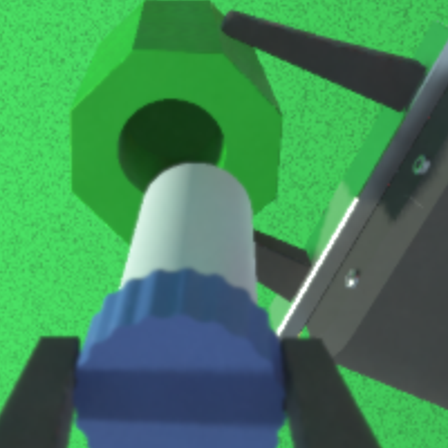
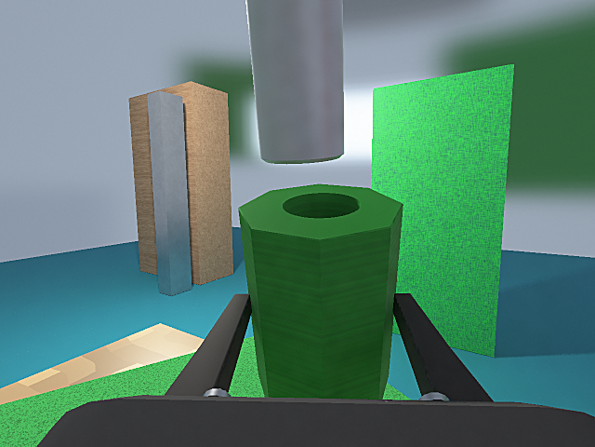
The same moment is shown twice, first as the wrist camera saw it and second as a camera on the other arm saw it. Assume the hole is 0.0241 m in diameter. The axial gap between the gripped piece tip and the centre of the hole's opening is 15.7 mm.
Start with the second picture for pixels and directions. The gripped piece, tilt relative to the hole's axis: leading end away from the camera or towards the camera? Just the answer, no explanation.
Towards
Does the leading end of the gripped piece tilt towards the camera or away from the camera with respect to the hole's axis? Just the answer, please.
Towards
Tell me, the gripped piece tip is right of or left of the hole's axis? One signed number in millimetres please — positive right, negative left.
-5.0
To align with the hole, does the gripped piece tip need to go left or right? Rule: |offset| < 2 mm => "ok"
Right
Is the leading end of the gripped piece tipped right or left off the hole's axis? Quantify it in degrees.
1 deg right
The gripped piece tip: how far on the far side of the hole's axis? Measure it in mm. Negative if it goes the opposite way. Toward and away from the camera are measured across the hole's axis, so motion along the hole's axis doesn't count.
-7.9
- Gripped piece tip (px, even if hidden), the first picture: x=196, y=212
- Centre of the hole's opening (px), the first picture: x=171, y=150
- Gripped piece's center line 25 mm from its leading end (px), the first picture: x=190, y=270
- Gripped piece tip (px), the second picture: x=302, y=158
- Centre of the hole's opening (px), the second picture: x=321, y=204
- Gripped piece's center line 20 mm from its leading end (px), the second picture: x=298, y=76
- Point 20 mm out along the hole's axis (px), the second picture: x=320, y=137
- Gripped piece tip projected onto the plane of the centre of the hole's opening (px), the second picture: x=304, y=213
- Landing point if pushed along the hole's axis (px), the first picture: x=195, y=183
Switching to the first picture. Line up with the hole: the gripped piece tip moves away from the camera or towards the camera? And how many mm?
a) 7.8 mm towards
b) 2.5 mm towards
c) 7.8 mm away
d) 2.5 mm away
a
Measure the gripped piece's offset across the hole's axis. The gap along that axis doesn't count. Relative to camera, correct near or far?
Near
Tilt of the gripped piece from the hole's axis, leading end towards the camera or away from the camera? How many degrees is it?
1 deg away
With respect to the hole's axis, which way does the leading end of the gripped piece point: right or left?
Right
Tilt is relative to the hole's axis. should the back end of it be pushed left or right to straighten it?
right
